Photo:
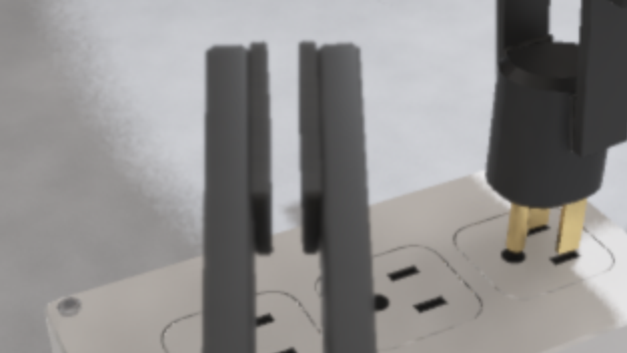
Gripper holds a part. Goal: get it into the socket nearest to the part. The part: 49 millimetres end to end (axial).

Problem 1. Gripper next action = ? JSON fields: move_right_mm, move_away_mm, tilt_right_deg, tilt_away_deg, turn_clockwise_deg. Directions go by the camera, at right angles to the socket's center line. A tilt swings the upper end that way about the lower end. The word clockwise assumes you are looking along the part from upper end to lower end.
{"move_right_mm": -0.2, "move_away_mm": 0.3, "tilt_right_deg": -1, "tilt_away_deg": -6, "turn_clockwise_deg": 0}
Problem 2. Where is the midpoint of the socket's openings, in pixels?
(532, 249)
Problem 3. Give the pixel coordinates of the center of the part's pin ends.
(534, 242)
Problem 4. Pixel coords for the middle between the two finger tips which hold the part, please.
(559, 117)
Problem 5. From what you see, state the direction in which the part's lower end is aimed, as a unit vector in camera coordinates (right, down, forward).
[-0.04, 0.87, 0.48]
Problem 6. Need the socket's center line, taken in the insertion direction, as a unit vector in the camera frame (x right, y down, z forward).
[-0.01, 0.82, 0.57]
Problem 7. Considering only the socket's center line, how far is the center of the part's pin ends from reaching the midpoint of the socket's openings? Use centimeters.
0.23 cm
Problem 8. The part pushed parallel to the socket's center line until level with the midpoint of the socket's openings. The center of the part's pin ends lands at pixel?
(533, 250)
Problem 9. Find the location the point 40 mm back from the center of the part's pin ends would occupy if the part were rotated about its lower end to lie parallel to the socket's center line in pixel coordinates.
(552, 103)
